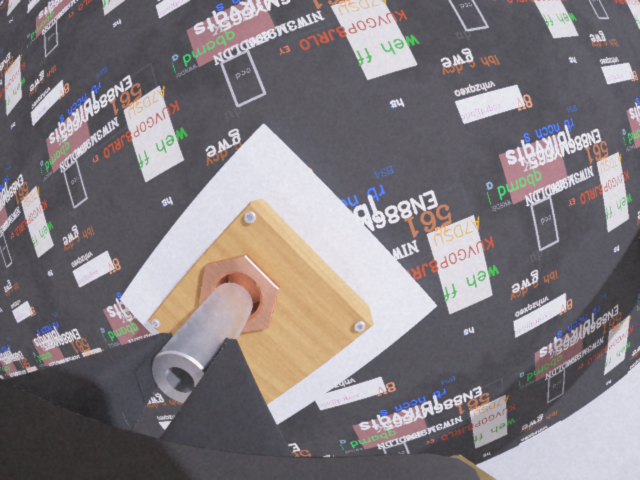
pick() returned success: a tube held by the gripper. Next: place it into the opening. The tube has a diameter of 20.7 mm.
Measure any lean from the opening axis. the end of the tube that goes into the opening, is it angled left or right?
left
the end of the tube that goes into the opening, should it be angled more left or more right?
right
